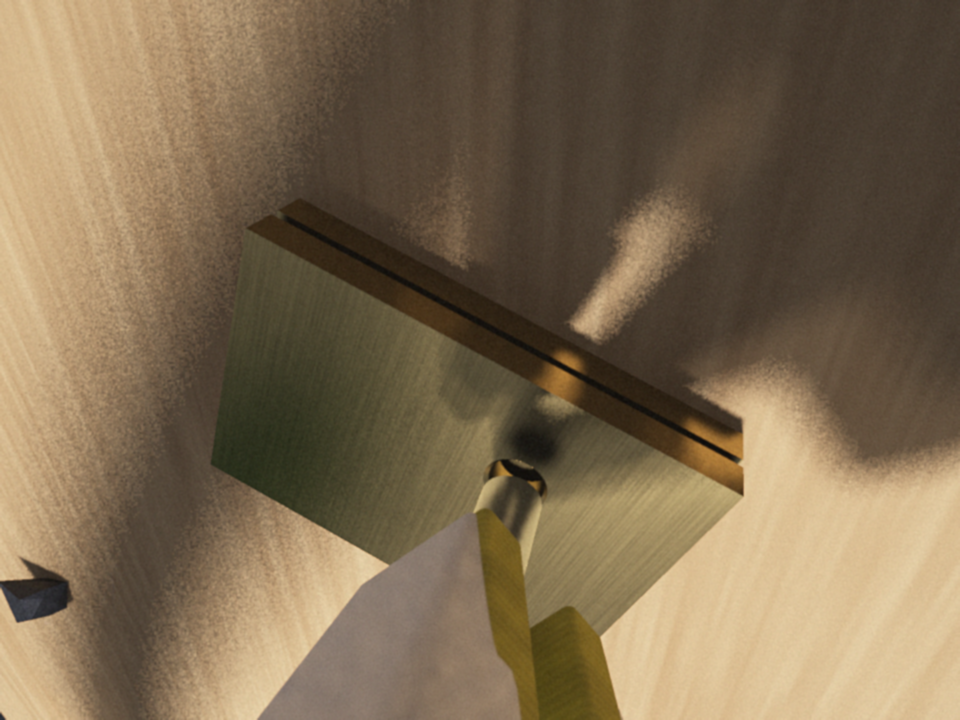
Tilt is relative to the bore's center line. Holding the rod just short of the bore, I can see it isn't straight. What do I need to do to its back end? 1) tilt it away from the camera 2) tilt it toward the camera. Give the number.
1
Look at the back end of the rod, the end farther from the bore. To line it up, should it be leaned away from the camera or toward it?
Away
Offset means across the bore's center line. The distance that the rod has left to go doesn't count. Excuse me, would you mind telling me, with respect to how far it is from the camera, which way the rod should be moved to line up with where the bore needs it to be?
Farther from the camera
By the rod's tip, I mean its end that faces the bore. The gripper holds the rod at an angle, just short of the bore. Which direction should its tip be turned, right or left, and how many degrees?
Right, 3 degrees
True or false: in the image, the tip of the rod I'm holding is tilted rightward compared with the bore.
False
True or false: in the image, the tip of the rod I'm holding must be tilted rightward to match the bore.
True
